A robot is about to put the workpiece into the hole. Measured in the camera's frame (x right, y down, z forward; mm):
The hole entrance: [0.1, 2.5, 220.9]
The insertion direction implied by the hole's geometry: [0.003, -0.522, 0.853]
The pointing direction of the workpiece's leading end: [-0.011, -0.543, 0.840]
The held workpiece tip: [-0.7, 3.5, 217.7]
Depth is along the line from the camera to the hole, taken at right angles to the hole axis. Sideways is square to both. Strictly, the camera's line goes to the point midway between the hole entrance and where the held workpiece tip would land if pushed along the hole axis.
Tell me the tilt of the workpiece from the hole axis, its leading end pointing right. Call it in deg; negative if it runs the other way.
-1
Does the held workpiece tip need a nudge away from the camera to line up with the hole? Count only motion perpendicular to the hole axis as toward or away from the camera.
yes
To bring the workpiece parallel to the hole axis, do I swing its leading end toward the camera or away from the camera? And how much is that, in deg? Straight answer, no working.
away, 1 degree
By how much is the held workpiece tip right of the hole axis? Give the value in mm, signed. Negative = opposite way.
-0.8
